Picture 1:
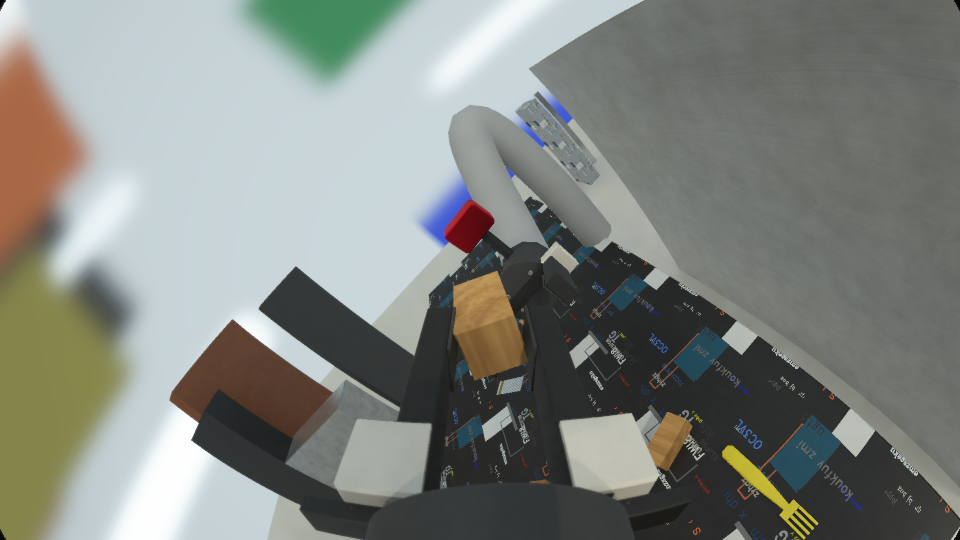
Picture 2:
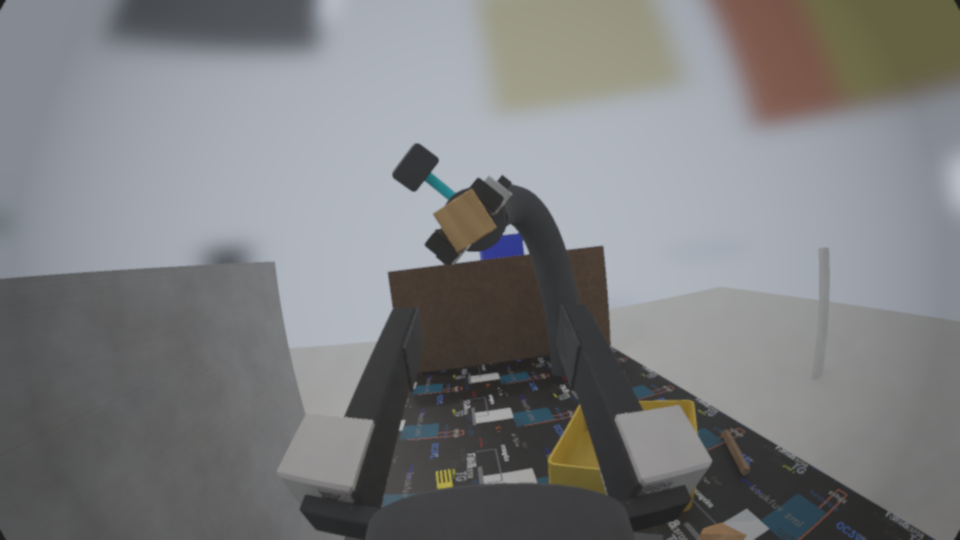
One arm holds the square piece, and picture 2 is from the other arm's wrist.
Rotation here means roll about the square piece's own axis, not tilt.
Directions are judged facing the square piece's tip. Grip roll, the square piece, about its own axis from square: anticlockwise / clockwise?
clockwise
